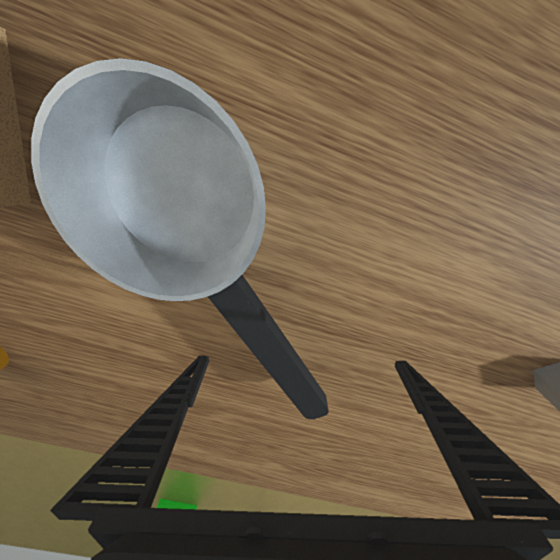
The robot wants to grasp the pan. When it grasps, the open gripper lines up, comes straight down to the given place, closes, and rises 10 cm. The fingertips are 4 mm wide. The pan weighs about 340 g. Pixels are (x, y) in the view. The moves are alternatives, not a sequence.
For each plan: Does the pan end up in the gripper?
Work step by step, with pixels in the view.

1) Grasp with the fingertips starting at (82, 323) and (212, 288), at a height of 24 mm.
Way in: a finger hits the pan at (207, 294).
Answer: No.

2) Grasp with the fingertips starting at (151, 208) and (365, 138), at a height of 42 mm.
Way in: clear.
Between the pads: nothing. They close 3 mm short of it.
Answer: No.
